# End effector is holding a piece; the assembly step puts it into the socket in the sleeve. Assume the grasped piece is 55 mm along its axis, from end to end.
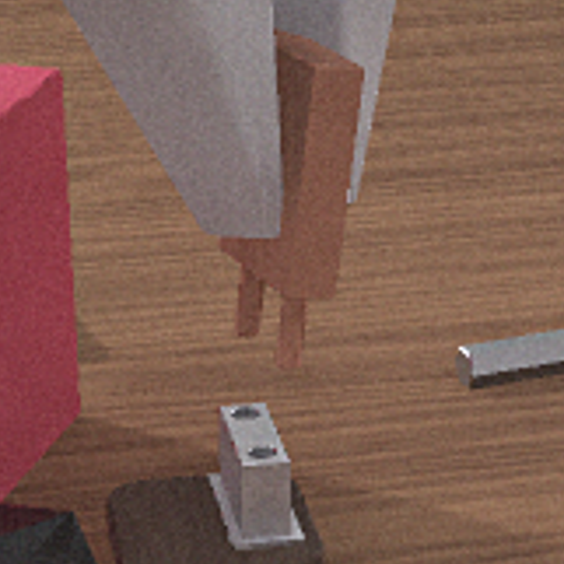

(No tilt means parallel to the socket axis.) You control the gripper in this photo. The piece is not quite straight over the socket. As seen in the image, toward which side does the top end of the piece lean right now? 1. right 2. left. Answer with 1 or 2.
1
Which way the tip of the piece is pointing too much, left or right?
It points too much to the left.
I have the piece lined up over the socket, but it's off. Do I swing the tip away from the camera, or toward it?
Away from the camera.
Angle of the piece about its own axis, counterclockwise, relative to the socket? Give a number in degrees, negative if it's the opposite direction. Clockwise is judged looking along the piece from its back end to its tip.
14.1
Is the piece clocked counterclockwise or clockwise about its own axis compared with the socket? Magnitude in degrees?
14.1 degrees counterclockwise
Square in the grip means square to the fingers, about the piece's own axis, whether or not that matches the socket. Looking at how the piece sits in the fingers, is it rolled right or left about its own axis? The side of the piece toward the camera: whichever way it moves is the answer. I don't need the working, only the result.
Left
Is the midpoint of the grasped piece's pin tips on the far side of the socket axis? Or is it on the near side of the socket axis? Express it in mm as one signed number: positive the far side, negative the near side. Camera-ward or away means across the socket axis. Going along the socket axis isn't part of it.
-12.7
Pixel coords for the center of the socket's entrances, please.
(253, 432)
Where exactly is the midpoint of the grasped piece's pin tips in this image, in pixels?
(266, 350)
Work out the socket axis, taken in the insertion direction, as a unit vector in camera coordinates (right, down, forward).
[0.00, 0.89, 0.45]
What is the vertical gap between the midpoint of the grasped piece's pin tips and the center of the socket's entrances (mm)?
21.6
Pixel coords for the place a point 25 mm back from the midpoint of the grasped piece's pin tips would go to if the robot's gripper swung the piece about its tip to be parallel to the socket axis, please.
(263, 218)
